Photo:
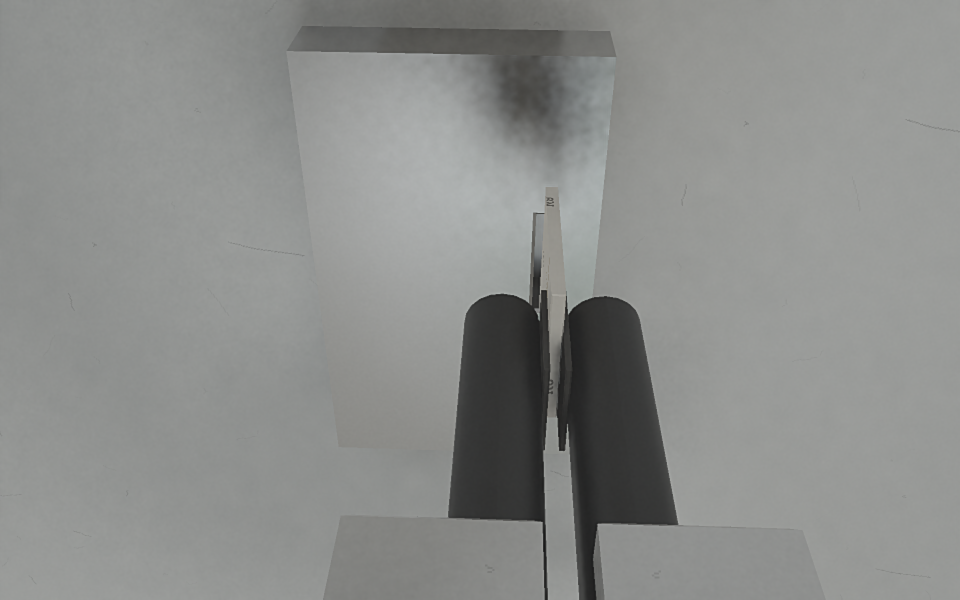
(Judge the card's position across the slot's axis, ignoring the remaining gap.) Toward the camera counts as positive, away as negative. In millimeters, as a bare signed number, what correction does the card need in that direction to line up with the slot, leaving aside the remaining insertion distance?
-19.3
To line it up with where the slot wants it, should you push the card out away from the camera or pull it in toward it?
Push out
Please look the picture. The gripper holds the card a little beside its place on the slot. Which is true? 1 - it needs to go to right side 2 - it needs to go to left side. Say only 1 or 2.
2
